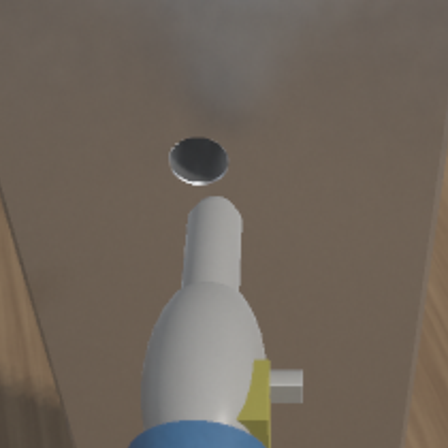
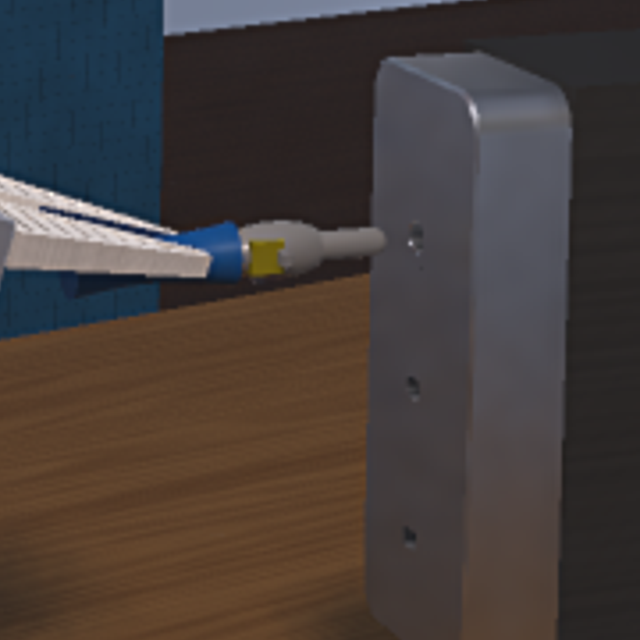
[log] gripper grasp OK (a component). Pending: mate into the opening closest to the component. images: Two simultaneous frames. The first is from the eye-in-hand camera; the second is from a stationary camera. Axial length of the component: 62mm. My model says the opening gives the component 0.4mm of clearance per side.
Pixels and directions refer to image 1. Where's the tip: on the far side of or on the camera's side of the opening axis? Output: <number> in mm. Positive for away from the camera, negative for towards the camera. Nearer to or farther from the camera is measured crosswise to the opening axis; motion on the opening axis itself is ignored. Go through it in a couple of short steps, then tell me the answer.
Image 1: tip at (215, 210), opening at (198, 161)
Image 2: tip at (381, 240), opening at (416, 236)
Let g be the gap along the axis, d the offset away from image 1's camera, and s the offset to the right in image 1
s ≈ 2.2 mm
In image 1 it looks 4.7 mm out along the axis: 0.64 g + 0.77 d - 0.01 s = 4.7
In image 2 it looks 6.7 mm out along the axis: 0.92 g + 0.15 d - 0.36 s = 6.7
Solving: g = 8.3 mm, d = -0.7 mm
=> -0.7

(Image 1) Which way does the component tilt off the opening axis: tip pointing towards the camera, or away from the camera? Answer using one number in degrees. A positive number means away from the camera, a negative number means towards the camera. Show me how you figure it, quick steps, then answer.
If it were straight, the component would be seen about 42° from end-on
It's seen about 42° from end-on
Its back end leans 42 - 42 = 0°
=> 0

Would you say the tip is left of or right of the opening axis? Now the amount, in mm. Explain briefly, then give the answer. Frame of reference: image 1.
Tip at (215, 210), opening at (198, 161)
Gap along the axis ≈ 8.3 mm
Pushed straight in, it lands at (219, 158)
Its miss has a component of 20.1 px right
Scale that way ≈ 9.34 px/mm
Offset = 20.1 / 9.34 = 2.2 mm
=> 2.2 mm right

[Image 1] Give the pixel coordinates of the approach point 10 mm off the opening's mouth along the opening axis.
(192, 225)

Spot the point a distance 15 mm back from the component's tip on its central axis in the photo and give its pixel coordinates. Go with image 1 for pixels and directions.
(208, 321)

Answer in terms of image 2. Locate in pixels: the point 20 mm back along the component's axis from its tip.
(283, 249)

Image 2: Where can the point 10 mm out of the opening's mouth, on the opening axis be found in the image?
(368, 241)

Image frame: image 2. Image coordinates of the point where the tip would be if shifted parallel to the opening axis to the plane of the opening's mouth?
(421, 237)

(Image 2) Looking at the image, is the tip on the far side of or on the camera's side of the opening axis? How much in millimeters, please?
2.3 mm to the camera's side

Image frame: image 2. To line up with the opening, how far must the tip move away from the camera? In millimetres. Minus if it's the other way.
+2.3
